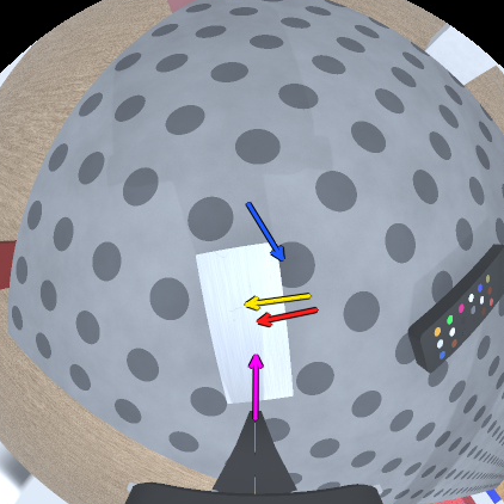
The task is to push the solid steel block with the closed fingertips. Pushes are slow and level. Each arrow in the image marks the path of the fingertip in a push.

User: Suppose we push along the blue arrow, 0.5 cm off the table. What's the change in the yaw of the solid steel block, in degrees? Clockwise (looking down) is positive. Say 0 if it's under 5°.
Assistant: 14

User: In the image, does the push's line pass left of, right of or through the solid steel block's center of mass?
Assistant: Right of it

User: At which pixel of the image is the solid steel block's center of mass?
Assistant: (249, 326)

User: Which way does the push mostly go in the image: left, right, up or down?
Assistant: down
